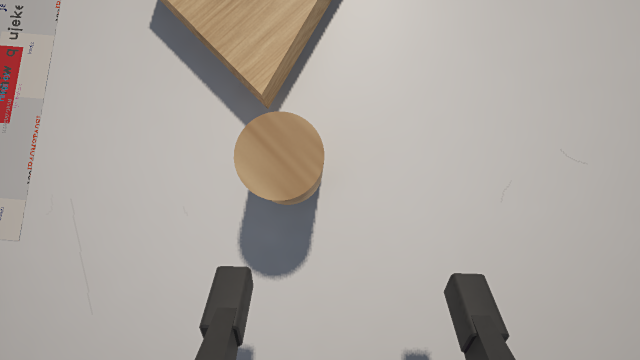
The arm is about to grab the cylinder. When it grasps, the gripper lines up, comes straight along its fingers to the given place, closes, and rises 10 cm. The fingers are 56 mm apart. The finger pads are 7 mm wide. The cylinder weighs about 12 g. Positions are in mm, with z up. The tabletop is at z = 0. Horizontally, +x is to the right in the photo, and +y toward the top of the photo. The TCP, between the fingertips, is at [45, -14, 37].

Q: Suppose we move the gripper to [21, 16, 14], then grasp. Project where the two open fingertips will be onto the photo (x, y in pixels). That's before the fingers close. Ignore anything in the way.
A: [201, 181] and [355, 186]

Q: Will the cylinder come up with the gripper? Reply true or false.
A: true

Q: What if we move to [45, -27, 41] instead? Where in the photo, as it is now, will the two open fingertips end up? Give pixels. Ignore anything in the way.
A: [249, 329] and [453, 335]

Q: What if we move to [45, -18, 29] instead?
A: [257, 285] and [437, 291]

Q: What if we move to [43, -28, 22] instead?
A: [253, 312] and [424, 317]
